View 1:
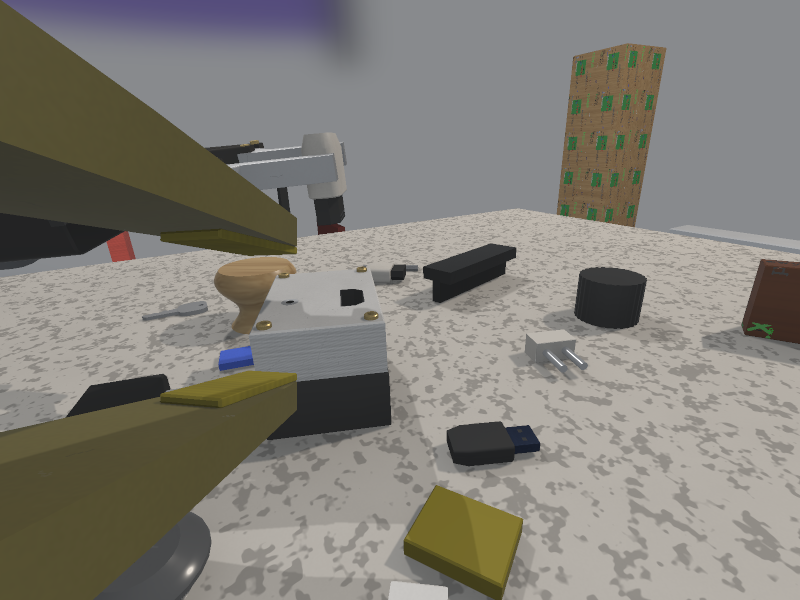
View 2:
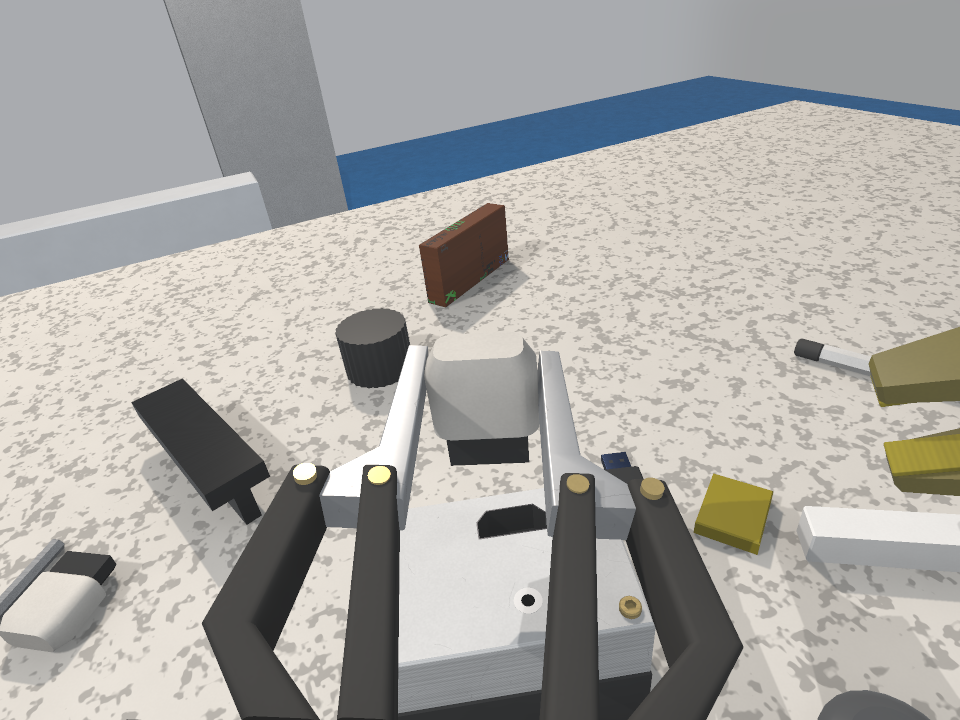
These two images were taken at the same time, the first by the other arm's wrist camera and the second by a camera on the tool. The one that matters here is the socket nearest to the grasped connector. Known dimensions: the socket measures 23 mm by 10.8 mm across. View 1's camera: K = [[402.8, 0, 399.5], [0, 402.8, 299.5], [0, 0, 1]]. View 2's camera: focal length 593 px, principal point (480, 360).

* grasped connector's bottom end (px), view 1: (332, 220)
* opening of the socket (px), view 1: (352, 296)
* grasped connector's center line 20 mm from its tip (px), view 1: (326, 176)
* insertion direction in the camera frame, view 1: [0.03, 0.93, 0.36]
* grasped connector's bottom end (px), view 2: (490, 451)
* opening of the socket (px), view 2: (511, 520)
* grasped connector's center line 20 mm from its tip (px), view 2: (484, 399)
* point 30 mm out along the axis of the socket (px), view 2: (505, 454)
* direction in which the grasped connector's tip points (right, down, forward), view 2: [0.09, 0.79, 0.60]
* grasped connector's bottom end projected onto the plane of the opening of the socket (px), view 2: (500, 536)
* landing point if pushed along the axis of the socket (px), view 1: (339, 294)
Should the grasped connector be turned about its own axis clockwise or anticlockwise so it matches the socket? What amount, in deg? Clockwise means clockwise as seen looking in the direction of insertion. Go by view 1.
8° anticlockwise
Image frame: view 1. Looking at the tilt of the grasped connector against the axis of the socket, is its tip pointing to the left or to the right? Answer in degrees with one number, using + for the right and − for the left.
3
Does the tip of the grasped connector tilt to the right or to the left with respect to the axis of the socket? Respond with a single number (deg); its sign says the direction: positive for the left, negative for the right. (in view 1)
-3
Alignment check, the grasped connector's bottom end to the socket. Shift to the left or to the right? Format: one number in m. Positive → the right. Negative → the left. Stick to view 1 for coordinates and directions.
0.006
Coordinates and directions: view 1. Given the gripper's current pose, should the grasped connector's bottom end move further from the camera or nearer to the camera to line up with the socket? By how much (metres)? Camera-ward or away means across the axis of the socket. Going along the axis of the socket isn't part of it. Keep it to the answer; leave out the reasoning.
0.005 m nearer
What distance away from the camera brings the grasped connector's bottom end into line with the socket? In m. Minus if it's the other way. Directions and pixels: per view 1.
-0.005
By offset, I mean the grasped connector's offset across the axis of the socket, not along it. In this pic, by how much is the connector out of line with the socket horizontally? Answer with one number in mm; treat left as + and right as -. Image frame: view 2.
+4 mm
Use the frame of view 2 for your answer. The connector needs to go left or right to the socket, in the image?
Right
